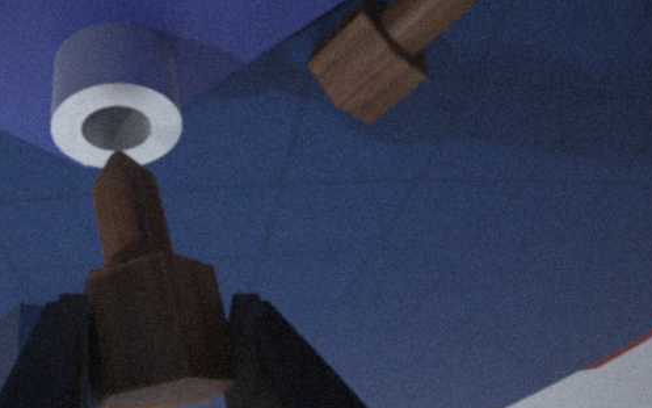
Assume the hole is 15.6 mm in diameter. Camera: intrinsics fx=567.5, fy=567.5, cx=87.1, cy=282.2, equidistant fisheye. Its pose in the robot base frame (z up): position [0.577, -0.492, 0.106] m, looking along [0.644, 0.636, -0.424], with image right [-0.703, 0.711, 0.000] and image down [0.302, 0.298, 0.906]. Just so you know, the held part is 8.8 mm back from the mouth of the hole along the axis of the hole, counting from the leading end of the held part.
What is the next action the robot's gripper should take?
Tilt the held part's tail end 7.7° left, pivoting on its tip. Shift the held part 1.6 mm away from the camera. Then push it straight in.
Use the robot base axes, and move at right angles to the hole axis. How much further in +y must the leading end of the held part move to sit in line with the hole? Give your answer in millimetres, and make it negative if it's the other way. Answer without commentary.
1.1
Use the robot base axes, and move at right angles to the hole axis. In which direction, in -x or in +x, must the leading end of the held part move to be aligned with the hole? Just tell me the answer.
+x
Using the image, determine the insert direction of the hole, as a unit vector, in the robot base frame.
[0.00, 0.00, -1.00]
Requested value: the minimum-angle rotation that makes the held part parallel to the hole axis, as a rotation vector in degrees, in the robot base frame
[5, 6, 0]
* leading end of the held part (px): (117, 156)
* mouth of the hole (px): (116, 129)
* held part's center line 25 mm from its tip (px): (139, 260)
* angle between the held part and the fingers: 29.2°
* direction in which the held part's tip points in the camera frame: [-0.13, -0.90, 0.42]
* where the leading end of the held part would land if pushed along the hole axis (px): (116, 124)
